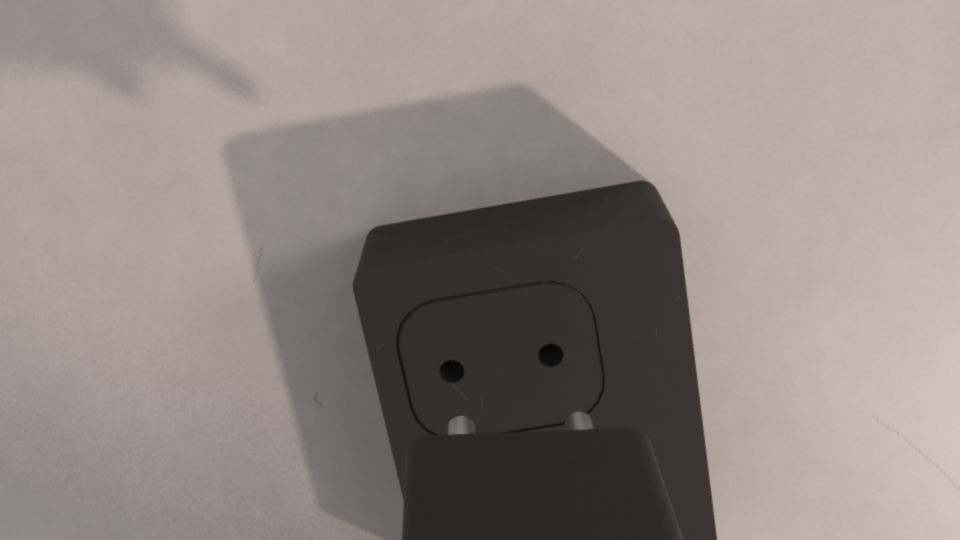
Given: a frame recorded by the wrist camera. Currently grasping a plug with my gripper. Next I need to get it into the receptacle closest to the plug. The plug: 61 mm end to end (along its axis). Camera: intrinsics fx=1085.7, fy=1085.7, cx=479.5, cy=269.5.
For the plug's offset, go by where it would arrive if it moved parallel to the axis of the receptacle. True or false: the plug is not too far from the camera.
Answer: True

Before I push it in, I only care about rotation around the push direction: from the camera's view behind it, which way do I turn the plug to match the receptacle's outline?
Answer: Counterclockwise

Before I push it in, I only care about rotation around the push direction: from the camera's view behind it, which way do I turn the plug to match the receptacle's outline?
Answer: Counterclockwise

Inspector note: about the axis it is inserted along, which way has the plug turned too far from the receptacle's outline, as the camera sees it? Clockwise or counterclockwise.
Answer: clockwise

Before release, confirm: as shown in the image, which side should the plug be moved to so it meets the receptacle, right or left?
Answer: Left

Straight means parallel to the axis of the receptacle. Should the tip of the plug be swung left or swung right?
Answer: It should be swung right.

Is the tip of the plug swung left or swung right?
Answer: It's swung left.

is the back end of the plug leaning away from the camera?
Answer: yes

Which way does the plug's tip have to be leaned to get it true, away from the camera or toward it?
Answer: Away
